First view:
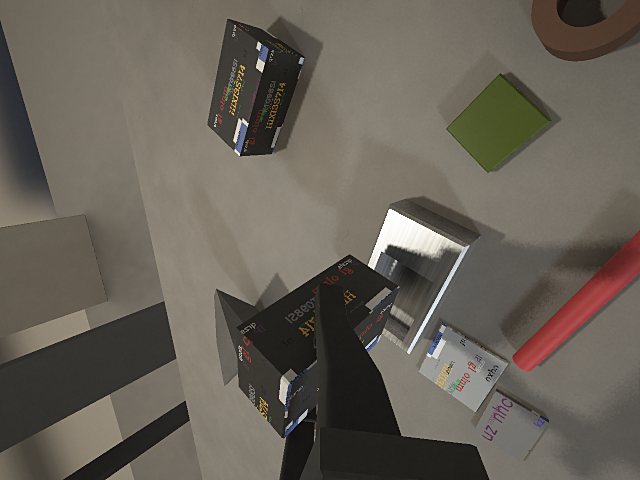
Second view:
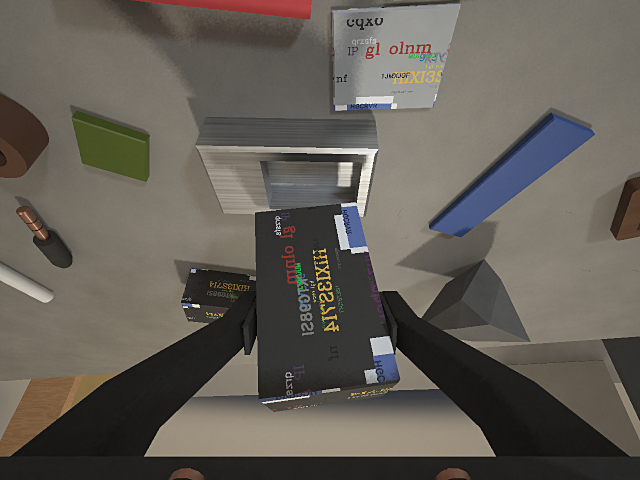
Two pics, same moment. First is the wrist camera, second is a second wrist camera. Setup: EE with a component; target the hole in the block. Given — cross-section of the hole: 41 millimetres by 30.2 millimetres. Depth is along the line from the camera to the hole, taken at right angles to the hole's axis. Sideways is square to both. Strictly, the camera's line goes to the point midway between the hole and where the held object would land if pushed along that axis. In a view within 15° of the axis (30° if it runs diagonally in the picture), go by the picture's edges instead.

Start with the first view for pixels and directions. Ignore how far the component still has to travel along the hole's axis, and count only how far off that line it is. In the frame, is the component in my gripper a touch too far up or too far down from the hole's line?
up

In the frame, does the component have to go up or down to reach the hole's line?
It has to go down in the frame.

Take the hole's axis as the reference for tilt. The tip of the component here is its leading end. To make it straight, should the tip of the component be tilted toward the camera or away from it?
The tip should be tilted 8.5° away from the camera.

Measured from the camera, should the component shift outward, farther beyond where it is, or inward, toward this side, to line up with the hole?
Inward

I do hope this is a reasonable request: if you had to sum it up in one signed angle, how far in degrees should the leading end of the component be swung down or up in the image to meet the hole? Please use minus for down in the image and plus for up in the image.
-3.0°

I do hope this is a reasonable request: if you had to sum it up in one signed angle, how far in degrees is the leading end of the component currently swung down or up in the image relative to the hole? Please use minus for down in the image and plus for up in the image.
+3.0°

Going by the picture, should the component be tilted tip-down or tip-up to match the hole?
tip-down
